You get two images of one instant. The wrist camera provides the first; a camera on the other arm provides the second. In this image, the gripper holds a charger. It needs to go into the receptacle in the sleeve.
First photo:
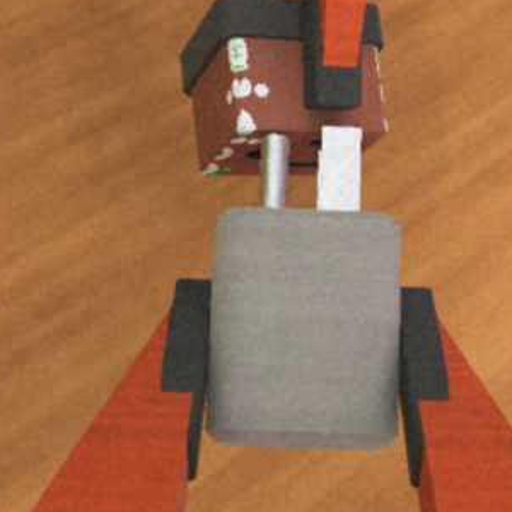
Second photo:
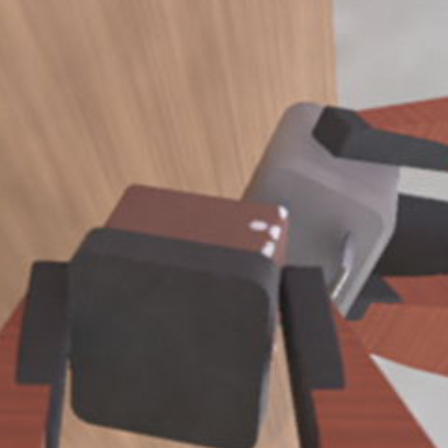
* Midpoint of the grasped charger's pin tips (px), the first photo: [309, 137]
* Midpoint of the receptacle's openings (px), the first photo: [291, 154]
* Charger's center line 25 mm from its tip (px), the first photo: [305, 280]
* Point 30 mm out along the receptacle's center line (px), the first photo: [310, 313]
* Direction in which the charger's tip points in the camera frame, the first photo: [0.03, -0.98, 0.19]
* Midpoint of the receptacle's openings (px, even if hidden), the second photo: [202, 270]
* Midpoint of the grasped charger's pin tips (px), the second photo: [288, 290]
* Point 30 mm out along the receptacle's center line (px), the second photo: [240, 185]
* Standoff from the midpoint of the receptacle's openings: 2 mm
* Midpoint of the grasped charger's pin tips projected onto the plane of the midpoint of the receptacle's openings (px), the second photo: [287, 296]
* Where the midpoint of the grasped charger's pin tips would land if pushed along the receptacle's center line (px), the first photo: [308, 128]
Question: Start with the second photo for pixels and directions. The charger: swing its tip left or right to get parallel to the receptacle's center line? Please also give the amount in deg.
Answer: 0.4 degrees left
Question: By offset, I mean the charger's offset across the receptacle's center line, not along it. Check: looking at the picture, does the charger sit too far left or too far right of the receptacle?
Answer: Too far right
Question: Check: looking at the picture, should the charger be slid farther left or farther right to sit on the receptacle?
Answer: Farther left
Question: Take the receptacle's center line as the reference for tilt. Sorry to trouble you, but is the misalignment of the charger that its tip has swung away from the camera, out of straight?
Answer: No
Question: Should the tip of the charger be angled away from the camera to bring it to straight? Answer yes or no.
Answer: yes
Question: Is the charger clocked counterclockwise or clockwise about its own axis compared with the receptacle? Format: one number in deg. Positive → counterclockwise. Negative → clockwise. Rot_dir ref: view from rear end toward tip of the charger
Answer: 19.6
